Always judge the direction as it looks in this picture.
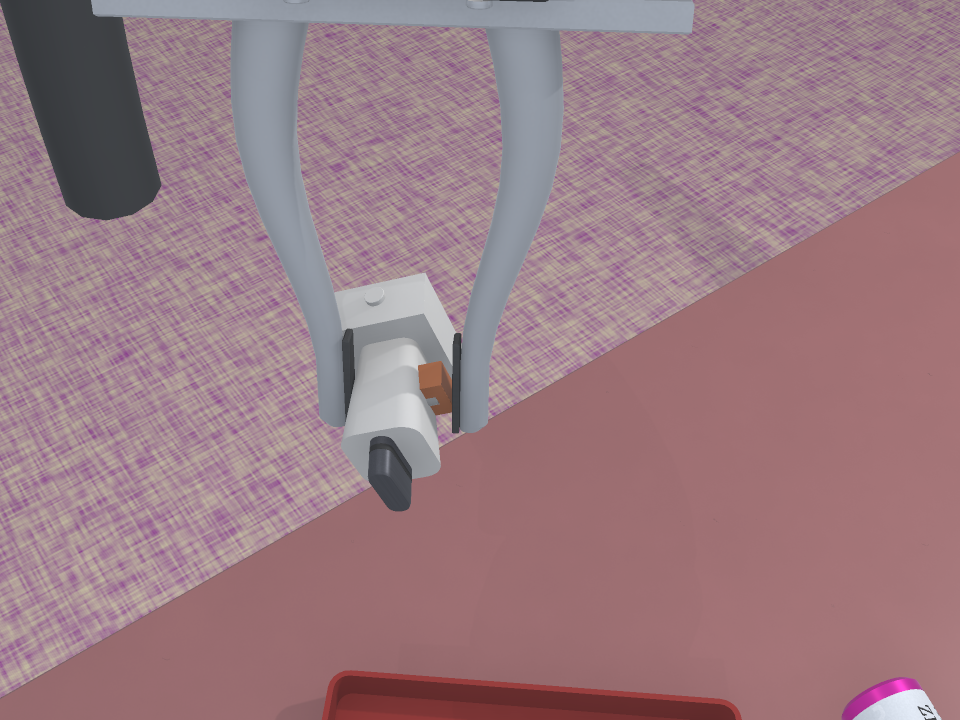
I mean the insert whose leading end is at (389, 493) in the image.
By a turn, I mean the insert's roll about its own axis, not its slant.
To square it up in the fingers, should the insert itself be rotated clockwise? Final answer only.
Yes

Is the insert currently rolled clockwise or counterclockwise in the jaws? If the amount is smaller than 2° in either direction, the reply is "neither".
Counterclockwise
